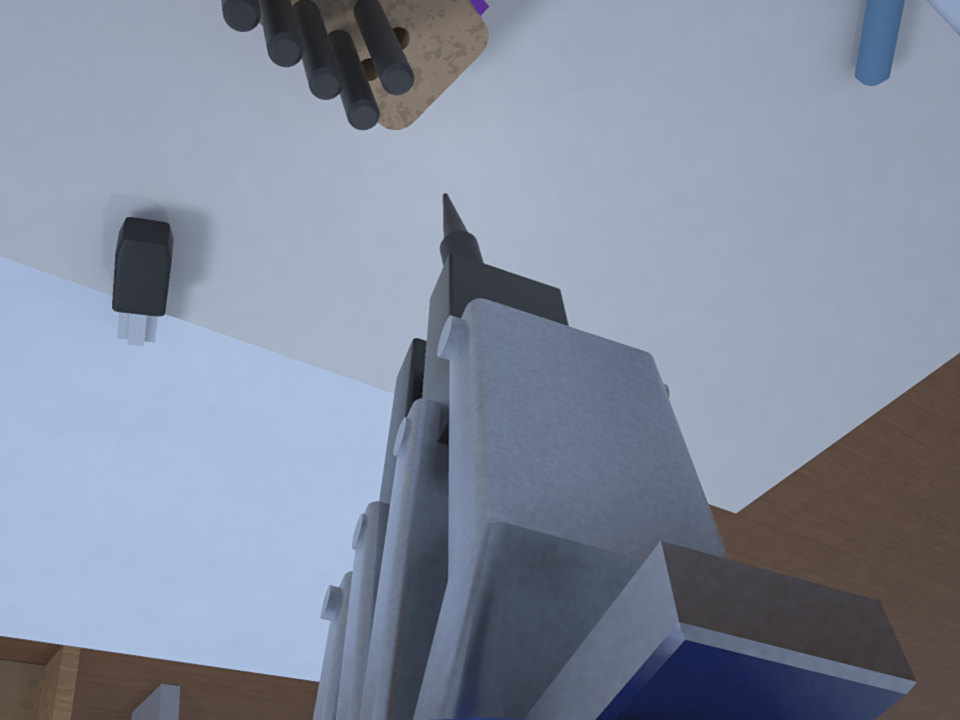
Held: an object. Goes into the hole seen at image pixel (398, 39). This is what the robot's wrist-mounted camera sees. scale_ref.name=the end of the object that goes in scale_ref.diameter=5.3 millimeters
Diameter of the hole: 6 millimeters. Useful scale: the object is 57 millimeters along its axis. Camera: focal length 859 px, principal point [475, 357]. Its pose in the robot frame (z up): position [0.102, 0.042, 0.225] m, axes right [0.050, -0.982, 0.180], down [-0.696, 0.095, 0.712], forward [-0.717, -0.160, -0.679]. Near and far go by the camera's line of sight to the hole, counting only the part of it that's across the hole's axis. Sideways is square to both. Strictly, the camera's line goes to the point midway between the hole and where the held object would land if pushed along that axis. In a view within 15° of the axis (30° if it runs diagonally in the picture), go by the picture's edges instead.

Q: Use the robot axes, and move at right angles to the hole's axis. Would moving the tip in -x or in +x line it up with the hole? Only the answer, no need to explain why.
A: +x
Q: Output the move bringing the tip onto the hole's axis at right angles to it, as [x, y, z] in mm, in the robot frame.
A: [4.0, -3.5, -0.5]
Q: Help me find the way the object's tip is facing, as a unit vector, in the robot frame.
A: [-0.07, -0.02, -1.00]
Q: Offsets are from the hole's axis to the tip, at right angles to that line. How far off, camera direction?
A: 2 mm too far from the camera.
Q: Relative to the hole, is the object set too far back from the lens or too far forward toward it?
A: Too far back from the lens, 2 mm.
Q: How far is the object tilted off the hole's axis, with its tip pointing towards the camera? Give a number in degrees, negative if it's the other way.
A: -2.2
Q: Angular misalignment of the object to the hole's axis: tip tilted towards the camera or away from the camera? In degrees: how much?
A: 2.2° away
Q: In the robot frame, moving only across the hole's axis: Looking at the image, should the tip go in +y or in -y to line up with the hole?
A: -y
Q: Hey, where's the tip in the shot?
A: [445, 195]
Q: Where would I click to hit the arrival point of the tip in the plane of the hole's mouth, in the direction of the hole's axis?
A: [384, 55]
